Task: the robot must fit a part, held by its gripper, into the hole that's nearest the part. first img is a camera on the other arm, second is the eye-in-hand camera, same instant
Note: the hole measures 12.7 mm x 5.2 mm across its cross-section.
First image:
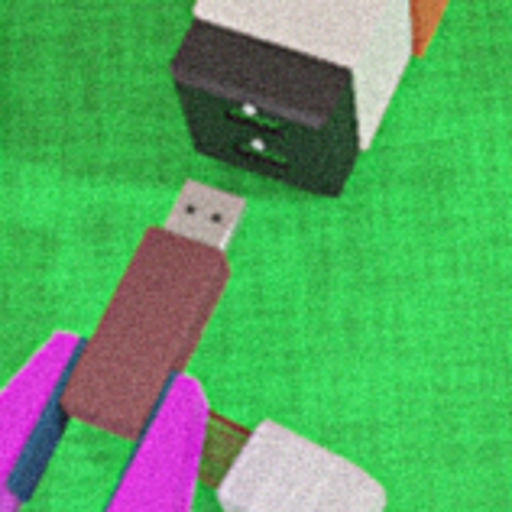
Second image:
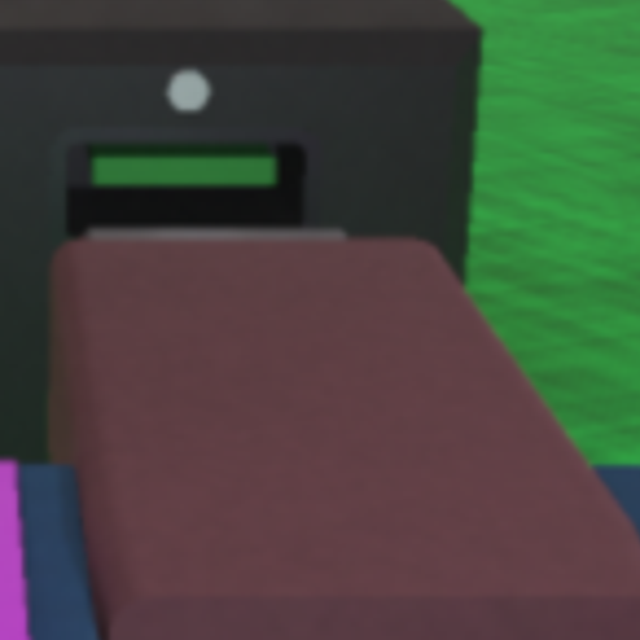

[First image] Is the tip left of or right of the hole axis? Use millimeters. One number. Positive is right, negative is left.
-0.1
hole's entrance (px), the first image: (253, 123)
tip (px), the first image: (217, 194)
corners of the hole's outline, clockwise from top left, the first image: (221, 106), (282, 126), (285, 140), (225, 120)
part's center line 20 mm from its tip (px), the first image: (172, 284)
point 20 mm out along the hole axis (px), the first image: (210, 209)
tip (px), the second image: (213, 275)
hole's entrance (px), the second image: (184, 191)
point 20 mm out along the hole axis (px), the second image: (223, 296)
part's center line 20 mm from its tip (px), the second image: (263, 414)
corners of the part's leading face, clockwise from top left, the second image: (85, 228), (344, 228), (339, 321), (83, 321)
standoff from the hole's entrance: 16.5 mm
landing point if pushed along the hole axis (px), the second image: (182, 191)
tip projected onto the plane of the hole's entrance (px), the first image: (253, 123)
